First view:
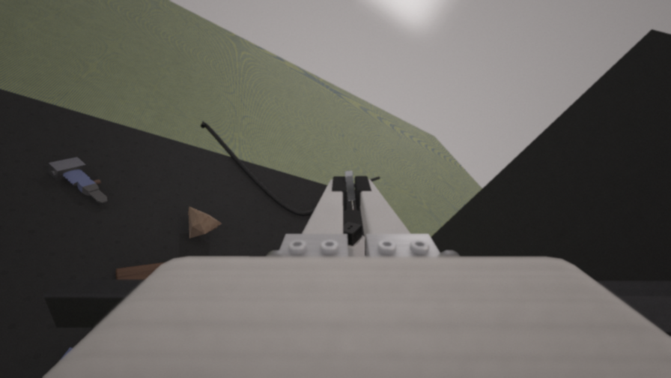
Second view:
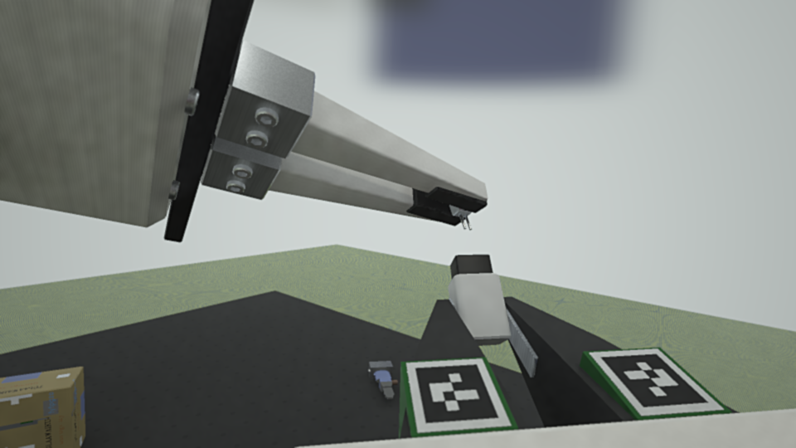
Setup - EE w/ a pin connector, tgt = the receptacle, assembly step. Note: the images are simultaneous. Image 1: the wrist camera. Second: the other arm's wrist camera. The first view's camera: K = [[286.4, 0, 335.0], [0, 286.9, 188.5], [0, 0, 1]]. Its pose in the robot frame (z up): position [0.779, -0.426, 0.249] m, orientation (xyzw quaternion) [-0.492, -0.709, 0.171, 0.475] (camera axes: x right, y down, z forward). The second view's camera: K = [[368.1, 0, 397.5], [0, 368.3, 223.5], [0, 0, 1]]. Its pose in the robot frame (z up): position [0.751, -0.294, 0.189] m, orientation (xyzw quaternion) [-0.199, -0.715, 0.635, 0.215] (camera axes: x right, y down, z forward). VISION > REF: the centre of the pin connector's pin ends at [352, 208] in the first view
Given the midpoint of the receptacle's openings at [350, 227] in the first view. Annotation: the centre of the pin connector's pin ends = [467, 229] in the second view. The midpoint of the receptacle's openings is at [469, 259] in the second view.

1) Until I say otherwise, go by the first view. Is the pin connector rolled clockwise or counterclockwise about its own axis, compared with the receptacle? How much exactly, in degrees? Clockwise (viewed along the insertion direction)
Hard to tell from this view: somewhere between 5° counterclockwise and 33° counterclockwise. I'd look again from closer, or from another side.

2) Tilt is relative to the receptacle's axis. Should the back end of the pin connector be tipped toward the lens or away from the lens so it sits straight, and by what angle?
Away from the lens, 6°

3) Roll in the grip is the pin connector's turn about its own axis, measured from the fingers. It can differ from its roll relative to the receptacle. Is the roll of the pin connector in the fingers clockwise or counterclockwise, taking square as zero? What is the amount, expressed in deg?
Can't tell exactly from this view: somewhere between 7° clockwise and 22° counterclockwise. I'd look again from closer, or from another side.

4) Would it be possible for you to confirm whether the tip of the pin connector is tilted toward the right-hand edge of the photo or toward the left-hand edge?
It is tilted toward the right-hand edge.

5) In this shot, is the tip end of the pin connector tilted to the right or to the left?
It's tilted to the right.

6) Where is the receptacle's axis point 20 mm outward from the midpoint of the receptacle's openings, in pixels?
[349, 190]

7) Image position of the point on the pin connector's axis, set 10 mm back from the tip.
[350, 190]

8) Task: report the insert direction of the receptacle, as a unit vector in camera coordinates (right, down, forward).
[0.02, 0.94, 0.33]

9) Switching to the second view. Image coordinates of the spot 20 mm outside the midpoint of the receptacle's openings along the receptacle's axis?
[460, 206]

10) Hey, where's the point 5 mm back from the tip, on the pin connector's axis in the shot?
[463, 216]

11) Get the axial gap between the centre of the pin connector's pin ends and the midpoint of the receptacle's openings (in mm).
10.4

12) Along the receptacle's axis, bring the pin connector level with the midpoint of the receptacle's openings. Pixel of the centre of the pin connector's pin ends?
[472, 257]

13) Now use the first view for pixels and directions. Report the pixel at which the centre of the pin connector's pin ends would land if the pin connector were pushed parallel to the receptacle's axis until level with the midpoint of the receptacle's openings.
[352, 227]

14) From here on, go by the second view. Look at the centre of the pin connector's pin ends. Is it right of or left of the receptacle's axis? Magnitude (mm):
1.2 mm right
